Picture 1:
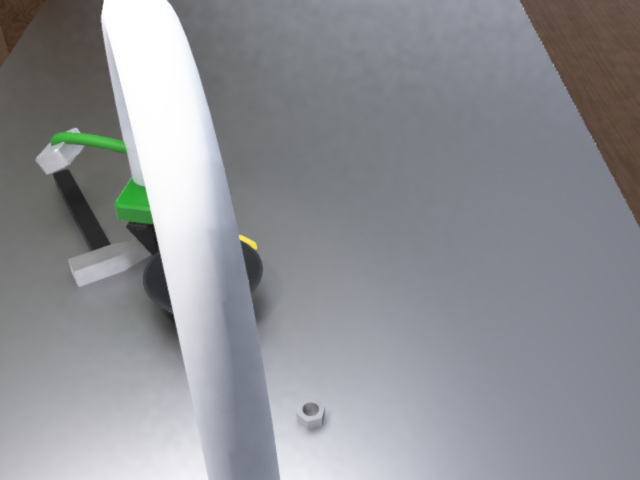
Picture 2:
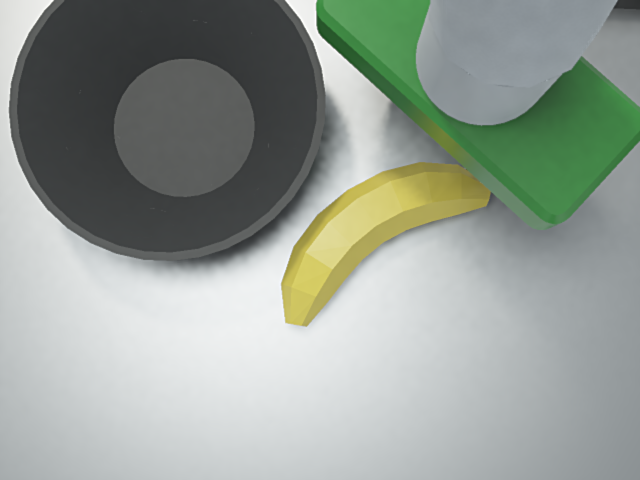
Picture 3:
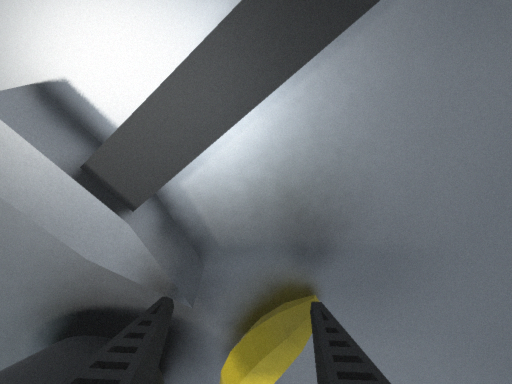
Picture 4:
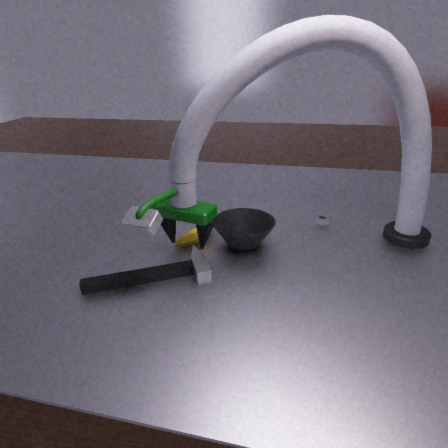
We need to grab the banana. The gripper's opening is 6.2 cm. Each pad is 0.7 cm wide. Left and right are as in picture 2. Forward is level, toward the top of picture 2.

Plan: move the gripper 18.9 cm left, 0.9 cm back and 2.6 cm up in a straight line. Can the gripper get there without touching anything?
No.
